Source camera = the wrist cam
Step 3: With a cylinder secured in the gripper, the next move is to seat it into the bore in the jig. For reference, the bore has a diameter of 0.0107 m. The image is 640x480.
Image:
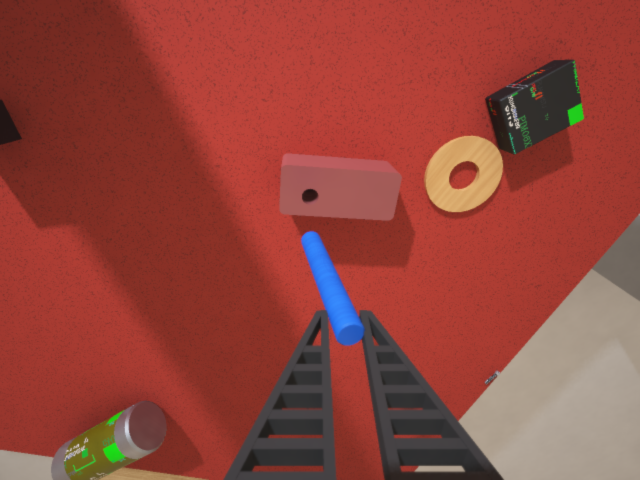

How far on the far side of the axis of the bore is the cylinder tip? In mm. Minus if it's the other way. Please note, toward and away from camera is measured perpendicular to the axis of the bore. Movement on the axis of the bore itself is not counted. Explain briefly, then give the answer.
Tip at [310, 239], bore at [310, 196]
Gap along the axis ≈ 43.8 mm
Pushed straight in, it lands at [307, 208]
Its miss has a component of 11.4 px to the far side
Scale that way ≈ 1.47 px/mm
Offset = 11.4 / 1.47 = 7.8 mm
Final answer: 7.8

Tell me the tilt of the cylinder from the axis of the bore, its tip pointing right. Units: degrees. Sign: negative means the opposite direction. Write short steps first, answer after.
Tip at [310, 239]
50 mm back along its center line: [333, 295]
If it were straight, that would be at [316, 297]
The difference has a component of 18.0 px right
At about 2.52 px/mm, that's 18.0 / 2.52 = 7.1 mm
Its rear end leans asin(7.1 / 50) = 8° that way, so its tip points left
Final answer: -8

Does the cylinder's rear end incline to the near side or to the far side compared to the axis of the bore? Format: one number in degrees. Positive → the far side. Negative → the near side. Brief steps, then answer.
If it were straight, the cylinder would be seen about 27° from end-on
It's seen about 28° from end-on
Its rear end leans 28 - 27 = 1° to the far side, so its tip points to the near side
Final answer: 1

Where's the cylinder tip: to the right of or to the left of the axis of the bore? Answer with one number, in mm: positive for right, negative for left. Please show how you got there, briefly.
Tip at [310, 239], bore at [310, 196]
Gap along the axis ≈ 43.8 mm
Pushed straight in, it lands at [307, 208]
Its miss has a component of 3.9 px left
Scale that way ≈ 1.57 px/mm
Offset = 3.9 / 1.57 = 2.5 mm
Final answer: -2.5

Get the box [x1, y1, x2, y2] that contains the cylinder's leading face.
[302, 232, 318, 247]

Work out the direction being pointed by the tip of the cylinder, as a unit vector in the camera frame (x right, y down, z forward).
[-0.20, -0.44, 0.88]

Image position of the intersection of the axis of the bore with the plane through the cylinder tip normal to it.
[313, 226]
